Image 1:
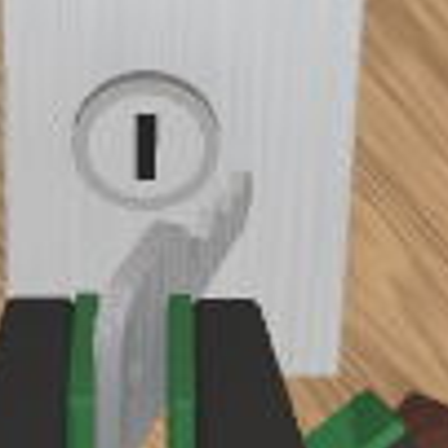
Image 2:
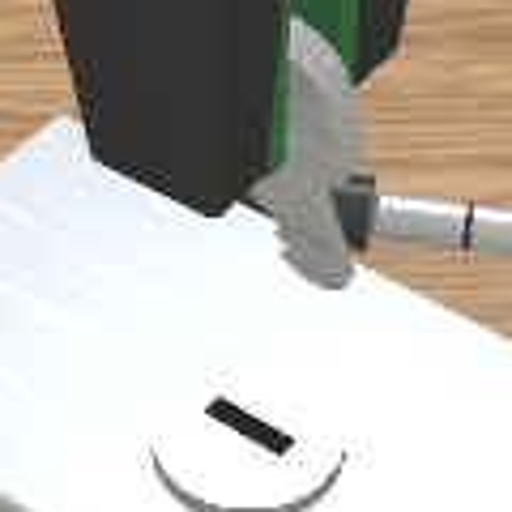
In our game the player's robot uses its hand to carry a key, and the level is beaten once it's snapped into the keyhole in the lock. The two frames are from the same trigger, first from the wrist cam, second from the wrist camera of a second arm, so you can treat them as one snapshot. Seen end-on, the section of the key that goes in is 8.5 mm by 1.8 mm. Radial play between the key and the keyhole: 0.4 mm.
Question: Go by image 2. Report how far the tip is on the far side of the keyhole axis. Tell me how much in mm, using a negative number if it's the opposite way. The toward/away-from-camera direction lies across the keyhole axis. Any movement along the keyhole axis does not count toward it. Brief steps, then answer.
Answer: Image 2: tip at [318, 276], keyhole at [249, 426]
Image 1: tip at [246, 182], keyhole at [145, 146]
Let g be the gap along the axis, d the offset away from image 2's camera, and s the offset to the right in image 2
s ≈ 5.9 mm
In image 2 it looks 14.1 mm out along the axis: 0.62 g + 0.79 d - 0.02 s = 14.1
In image 1 it looks 4.3 mm out along the axis: 0.47 g - 0.47 d + 0.75 s = 4.3
Solving: g = 9.9 mm, d = 10.2 mm
Final answer: 10.2
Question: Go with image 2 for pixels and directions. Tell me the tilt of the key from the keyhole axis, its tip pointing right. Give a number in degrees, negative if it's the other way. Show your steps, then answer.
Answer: Tip at [318, 276]
10 mm back along its center line: [299, 226]
If it were straight, that would be at [323, 201]
The difference has a component of 22.7 px left
At about 10.98 px/mm, that's 22.7 / 10.98 = 2.1 mm
Its back end leans asin(2.1 / 10) = 12° that way, so its tip points right
Final answer: 12
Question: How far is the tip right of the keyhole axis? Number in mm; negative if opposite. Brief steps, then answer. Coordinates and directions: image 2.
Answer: Tip at [318, 276], keyhole at [249, 426]
Gap along the axis ≈ 9.9 mm
Pushed straight in, it lands at [314, 344]
Its miss has a component of 61.2 px right
Scale that way ≈ 10.3 px/mm
Offset = 61.2 / 10.3 = 5.9 mm
Final answer: 5.9
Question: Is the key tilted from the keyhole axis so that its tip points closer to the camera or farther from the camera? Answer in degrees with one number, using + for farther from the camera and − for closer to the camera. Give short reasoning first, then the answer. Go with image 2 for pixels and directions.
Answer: Tip at [318, 276]
10 mm back along its center line: [299, 226]
If it were straight, that would be at [323, 201]
The difference has a component of 21.6 px closer to the camera
At about 7.7 px/mm, that's 21.6 / 7.7 = 2.8 mm
Its back end leans asin(2.8 / 10) = 16° that way, so its tip points farther from the camera
Final answer: 16
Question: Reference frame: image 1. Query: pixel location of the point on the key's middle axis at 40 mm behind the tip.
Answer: [124, 366]
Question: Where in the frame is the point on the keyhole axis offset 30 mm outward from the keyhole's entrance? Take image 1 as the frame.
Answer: [145, 279]
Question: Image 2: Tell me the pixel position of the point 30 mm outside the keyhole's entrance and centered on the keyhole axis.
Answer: [254, 196]
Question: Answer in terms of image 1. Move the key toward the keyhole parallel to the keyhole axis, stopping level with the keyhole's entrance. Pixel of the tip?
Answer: [241, 143]
